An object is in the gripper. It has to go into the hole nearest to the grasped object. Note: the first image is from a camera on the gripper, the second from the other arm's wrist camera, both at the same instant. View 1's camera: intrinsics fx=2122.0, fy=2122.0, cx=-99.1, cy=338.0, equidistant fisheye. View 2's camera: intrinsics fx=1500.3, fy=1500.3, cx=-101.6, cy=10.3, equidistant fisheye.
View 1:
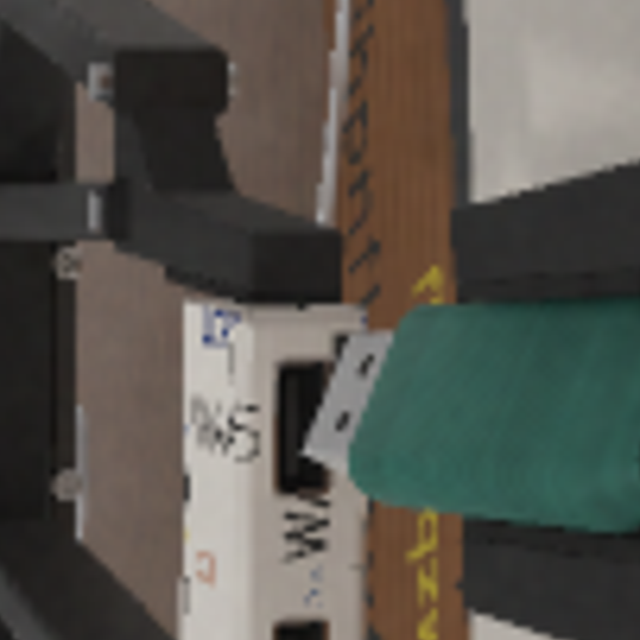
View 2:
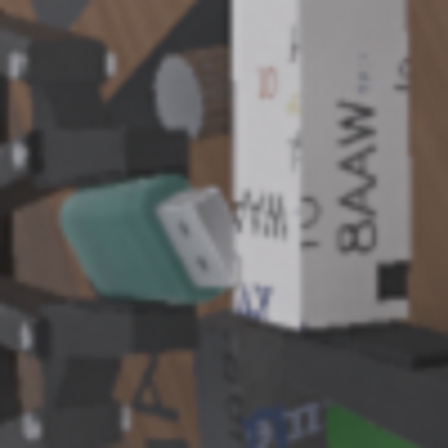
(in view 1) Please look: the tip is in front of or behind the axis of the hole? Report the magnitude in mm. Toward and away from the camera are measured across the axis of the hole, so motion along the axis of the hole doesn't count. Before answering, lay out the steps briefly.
View 1: tip at (344, 403), hole at (303, 427)
View 2: tip at (226, 237), hole at (279, 212)
Let g be the gap along the axis, d the offset away from view 1's camera, and s the offset downward in view 1
s ≈ -3.4 mm
In view 1 it looks 2.9 mm out along the axis: 0.41 g + 0.91 d + 0.02 s = 2.9
In view 2 it looks 6.2 mm out along the axis: 0.51 g - 0.76 d + 0.4 s = 6.2
Solving: g = 11.8 mm, d = -2.0 mm
=> In front, 2.0 mm
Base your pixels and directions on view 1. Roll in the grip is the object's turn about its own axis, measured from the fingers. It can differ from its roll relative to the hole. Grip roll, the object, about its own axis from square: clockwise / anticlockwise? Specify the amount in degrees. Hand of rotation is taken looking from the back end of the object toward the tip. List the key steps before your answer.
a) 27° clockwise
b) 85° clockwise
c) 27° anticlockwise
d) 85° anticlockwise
Across its tip, its midline runs from (320, 463) to (369, 343)
Square in the fingers, that would run from (346, 469) to (342, 337)
So it's rolled about 27° clockwise
=> a
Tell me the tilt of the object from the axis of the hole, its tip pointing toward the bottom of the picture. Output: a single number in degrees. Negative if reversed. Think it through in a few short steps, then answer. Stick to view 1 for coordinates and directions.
Tip at (344, 403)
30 mm back along its center line: (520, 409)
If it were straight, that would be at (499, 449)
The difference has a component of 44.7 px toward the top of the picture
At about 12.83 px/mm, that's 44.7 / 12.83 = 3.5 mm
Its back end leans asin(3.5 / 30) = 7° that way, so its tip points toward the bottom of the picture
=> 7
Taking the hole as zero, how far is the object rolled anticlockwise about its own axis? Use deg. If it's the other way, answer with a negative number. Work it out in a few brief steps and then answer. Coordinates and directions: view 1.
Across its tip, its midline runs from (320, 463) to (369, 343)
Matched to the hole, that would run from (346, 469) to (342, 337)
So it's rolled about 27° clockwise
=> -27
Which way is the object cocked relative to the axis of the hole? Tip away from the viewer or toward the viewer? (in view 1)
Toward
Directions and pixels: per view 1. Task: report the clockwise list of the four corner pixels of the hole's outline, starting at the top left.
(279, 364), (327, 362), (326, 490), (278, 493)
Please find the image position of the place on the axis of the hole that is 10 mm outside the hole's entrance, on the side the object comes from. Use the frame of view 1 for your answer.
(344, 442)
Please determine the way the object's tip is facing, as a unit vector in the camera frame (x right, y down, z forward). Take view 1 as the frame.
[-0.27, 0.01, 0.96]
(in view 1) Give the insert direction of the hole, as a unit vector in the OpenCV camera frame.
[-0.21, -0.09, 0.97]
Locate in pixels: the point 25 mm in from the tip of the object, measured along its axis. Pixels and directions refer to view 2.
(152, 240)
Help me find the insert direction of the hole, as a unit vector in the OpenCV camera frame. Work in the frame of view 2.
[0.27, -0.06, -0.96]
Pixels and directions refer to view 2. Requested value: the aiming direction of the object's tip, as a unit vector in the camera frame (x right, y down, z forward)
[0.21, -0.16, -0.97]
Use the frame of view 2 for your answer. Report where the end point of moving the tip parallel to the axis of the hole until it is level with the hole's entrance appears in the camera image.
(273, 245)
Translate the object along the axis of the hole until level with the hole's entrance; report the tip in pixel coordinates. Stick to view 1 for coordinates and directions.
(295, 388)
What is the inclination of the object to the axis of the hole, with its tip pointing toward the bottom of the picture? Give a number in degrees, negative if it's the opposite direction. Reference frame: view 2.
-5
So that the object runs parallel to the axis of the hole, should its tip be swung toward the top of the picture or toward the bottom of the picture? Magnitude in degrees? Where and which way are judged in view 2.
Down, 5°
